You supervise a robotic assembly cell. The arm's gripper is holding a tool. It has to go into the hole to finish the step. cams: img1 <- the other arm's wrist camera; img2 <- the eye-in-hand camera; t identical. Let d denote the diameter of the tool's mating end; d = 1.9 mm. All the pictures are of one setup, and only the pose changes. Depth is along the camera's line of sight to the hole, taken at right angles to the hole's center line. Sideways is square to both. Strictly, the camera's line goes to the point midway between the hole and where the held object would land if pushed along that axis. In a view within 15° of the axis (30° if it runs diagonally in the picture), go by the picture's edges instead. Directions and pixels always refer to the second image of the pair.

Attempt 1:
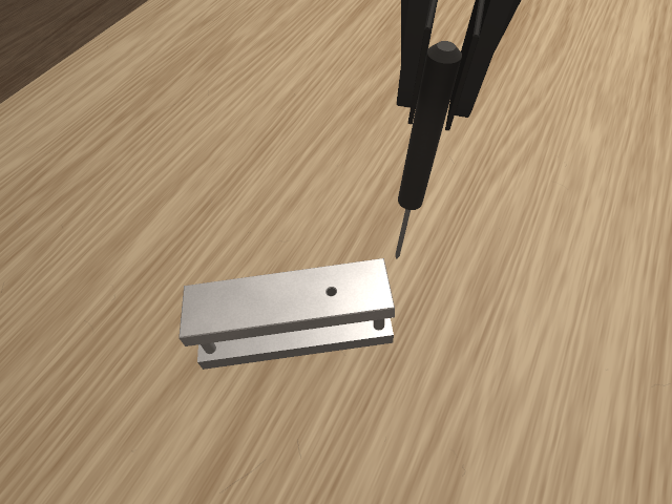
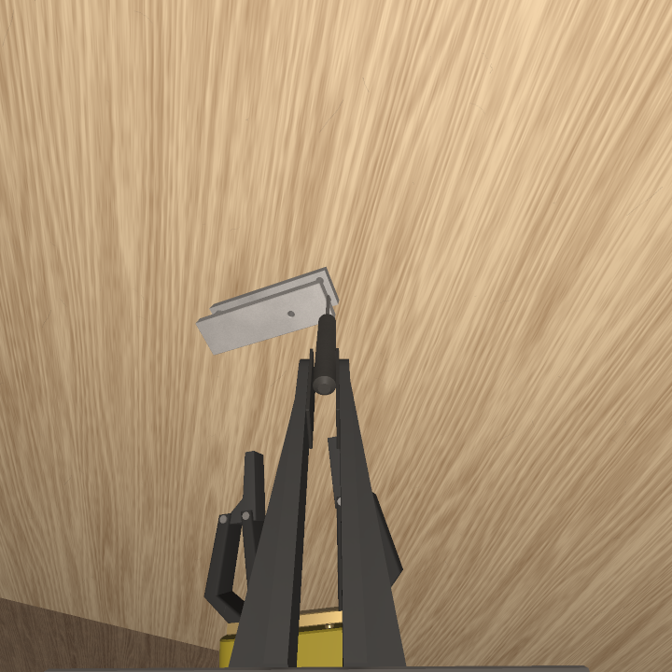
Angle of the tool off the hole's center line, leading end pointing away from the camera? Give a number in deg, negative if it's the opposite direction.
2
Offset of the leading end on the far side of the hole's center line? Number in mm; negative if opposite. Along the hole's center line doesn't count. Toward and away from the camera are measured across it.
-24.0
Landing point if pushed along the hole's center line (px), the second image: (329, 290)
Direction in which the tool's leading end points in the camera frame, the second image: [0.00, -0.46, 0.89]

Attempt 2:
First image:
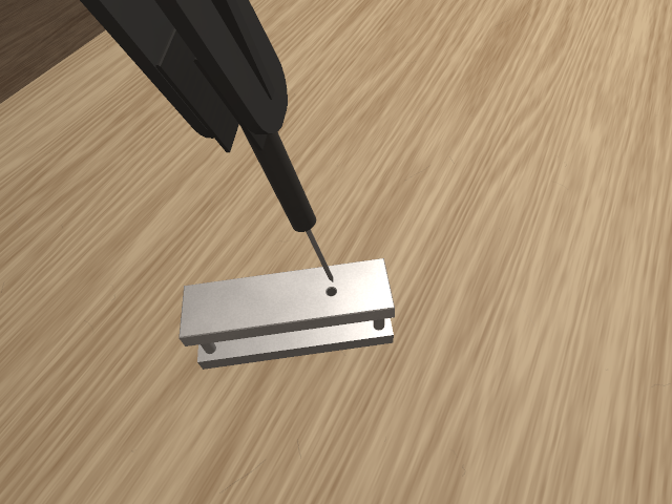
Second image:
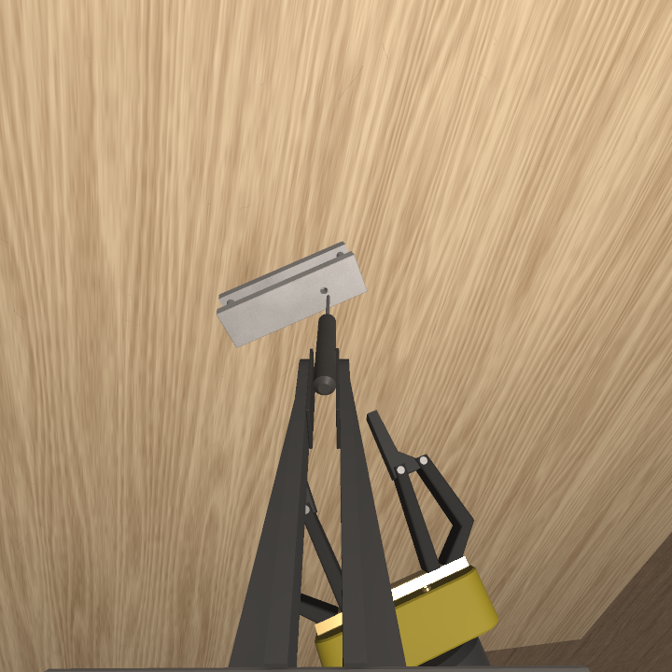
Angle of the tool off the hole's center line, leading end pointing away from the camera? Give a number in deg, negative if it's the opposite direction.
5
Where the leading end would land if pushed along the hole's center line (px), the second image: (326, 290)
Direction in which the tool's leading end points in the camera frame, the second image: [0.00, -0.46, 0.89]

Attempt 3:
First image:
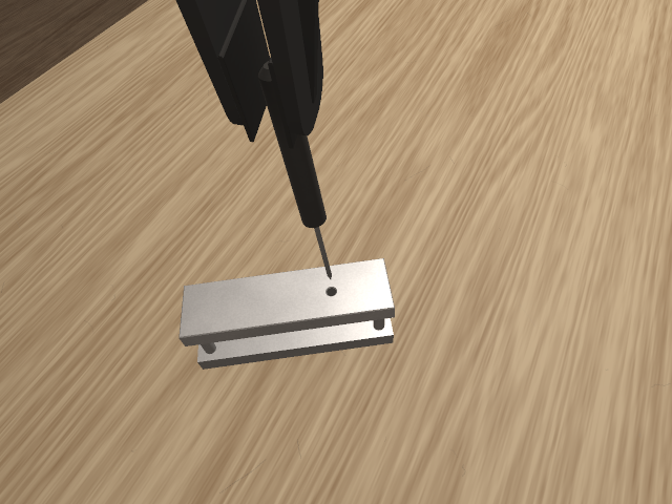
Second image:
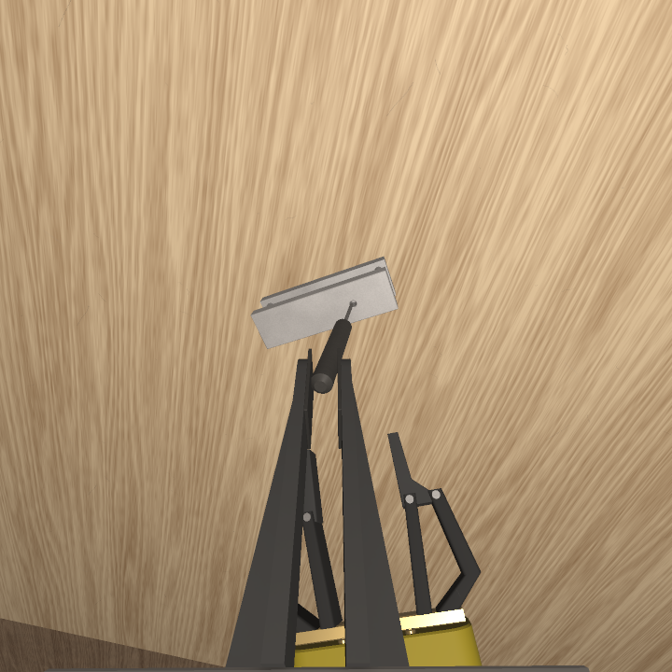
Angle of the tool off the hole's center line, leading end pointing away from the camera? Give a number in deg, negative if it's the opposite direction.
1
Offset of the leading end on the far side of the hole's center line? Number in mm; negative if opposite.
-2.4
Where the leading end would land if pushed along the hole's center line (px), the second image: (352, 300)
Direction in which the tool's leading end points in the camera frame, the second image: [0.16, -0.40, 0.90]

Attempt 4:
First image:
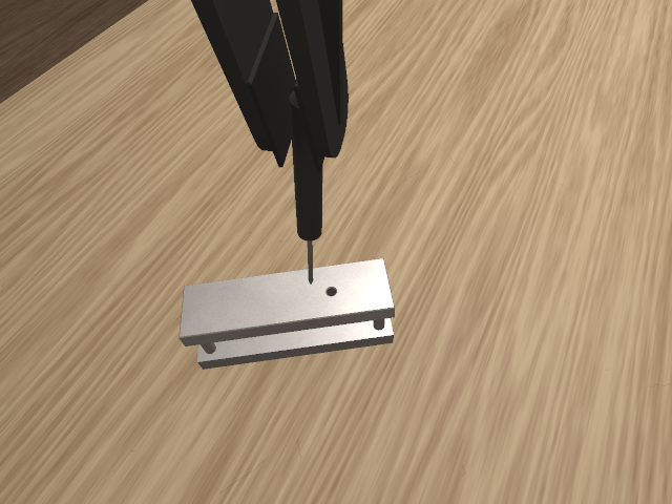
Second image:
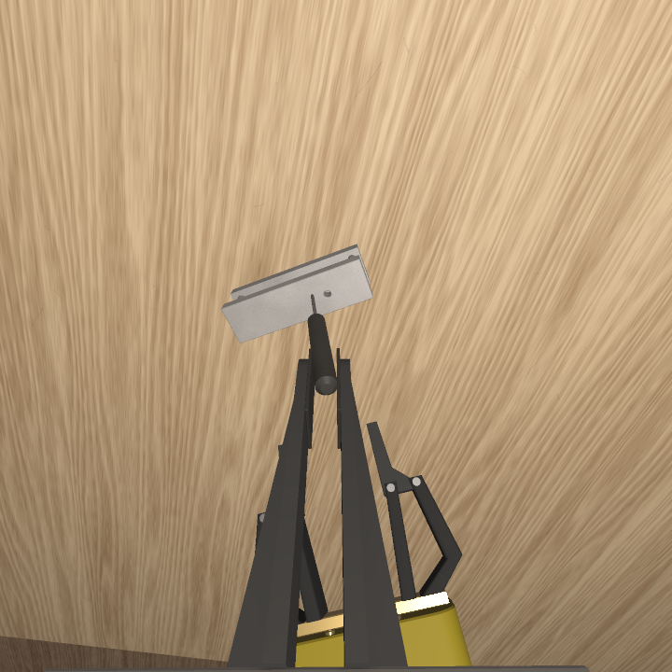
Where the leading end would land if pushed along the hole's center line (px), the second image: (312, 293)
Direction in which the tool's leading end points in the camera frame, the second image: [-0.11, -0.47, 0.88]

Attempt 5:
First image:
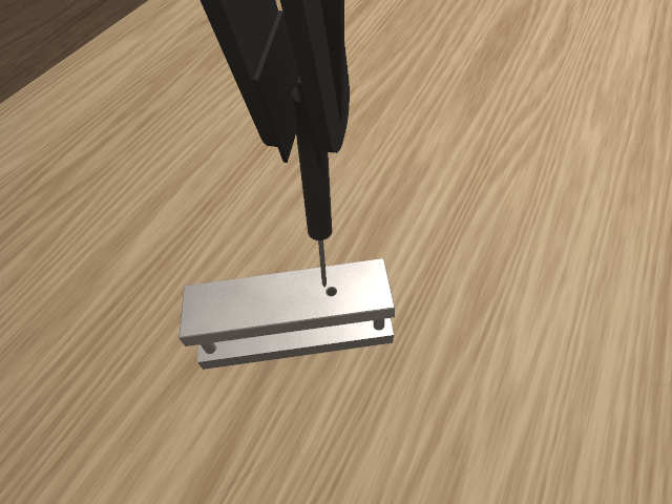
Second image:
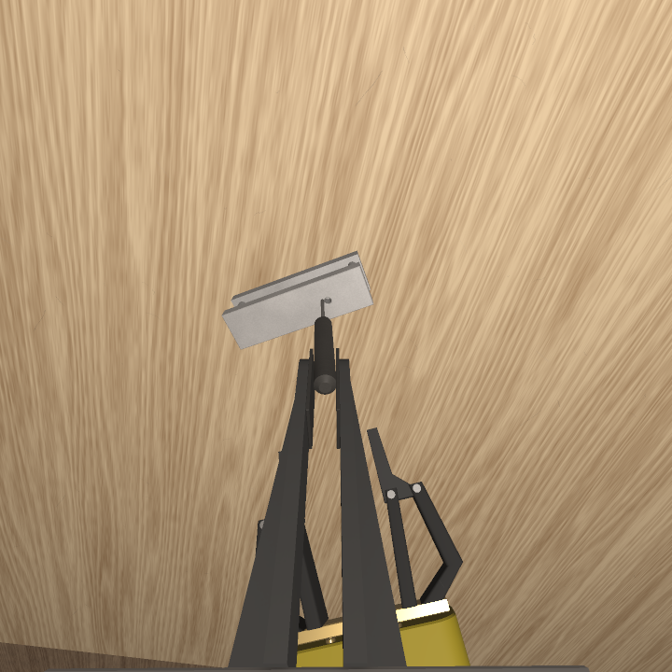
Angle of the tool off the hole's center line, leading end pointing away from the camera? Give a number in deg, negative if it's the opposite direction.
2
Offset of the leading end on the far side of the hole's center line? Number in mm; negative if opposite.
-1.0
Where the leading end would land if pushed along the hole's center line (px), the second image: (322, 298)
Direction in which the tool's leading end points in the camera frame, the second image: [-0.04, -0.43, 0.90]

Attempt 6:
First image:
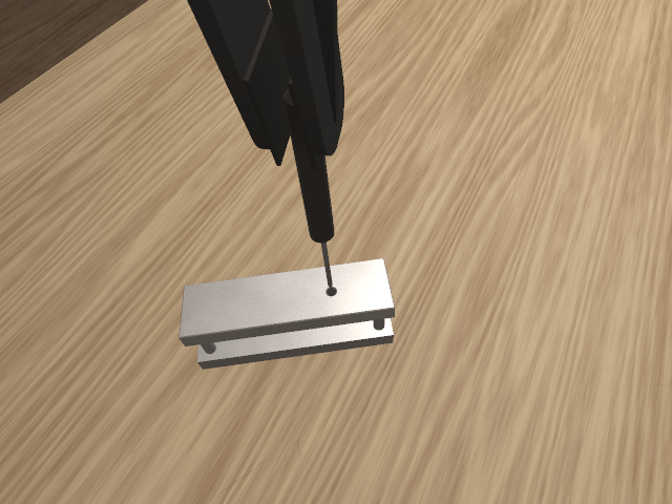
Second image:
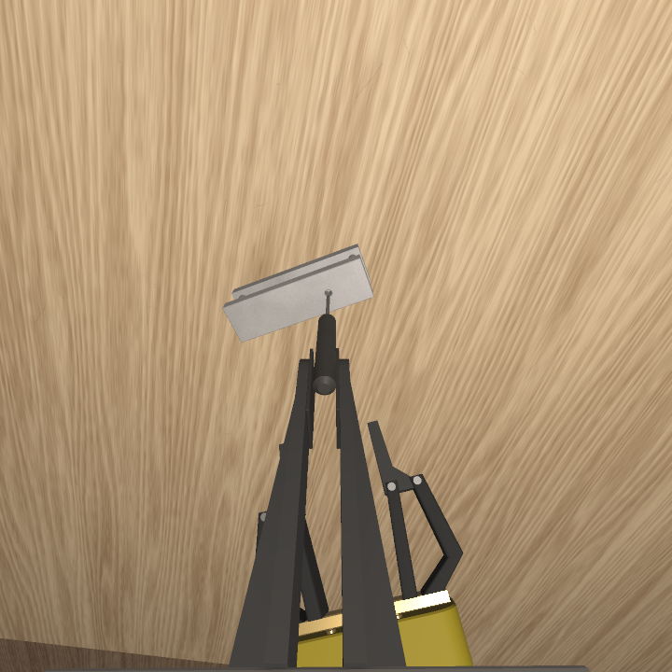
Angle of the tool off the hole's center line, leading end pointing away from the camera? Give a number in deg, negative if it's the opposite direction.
0
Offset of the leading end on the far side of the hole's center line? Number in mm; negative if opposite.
0.0
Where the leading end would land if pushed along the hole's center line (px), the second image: (328, 293)
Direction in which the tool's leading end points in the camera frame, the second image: [0.00, -0.46, 0.89]
